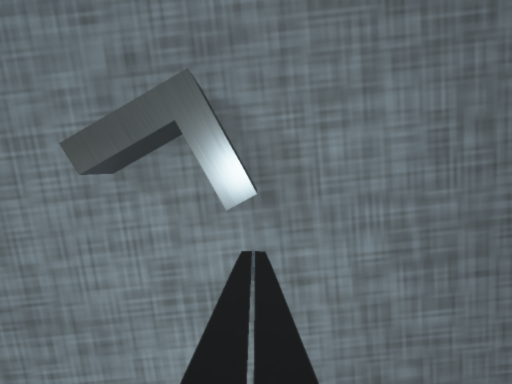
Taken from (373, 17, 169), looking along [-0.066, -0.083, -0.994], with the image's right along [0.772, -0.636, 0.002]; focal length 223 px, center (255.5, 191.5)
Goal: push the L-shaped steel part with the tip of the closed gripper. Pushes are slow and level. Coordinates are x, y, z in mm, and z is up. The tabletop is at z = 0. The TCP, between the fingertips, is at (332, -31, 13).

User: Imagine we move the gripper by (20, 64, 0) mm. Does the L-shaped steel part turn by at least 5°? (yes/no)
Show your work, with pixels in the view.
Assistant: The push goes from (253, 256) to (216, 169).
In the view, it goes mostly up.
The center of mass is at (176, 140).
The push's line passes right of the center of mass.
Pushing up, right of the center of mass, turns it counterclockwise.
Answer: yes
